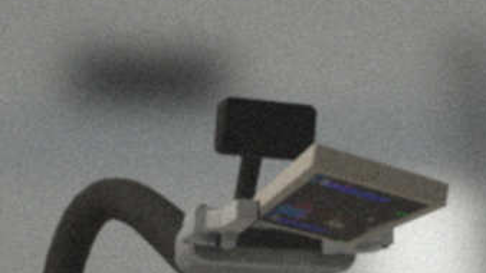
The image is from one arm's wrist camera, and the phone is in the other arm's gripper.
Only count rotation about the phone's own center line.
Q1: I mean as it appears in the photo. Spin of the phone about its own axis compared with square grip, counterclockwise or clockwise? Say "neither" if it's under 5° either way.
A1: Clockwise
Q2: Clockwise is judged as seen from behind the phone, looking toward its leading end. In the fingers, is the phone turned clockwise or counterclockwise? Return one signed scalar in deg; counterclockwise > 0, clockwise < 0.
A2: 11
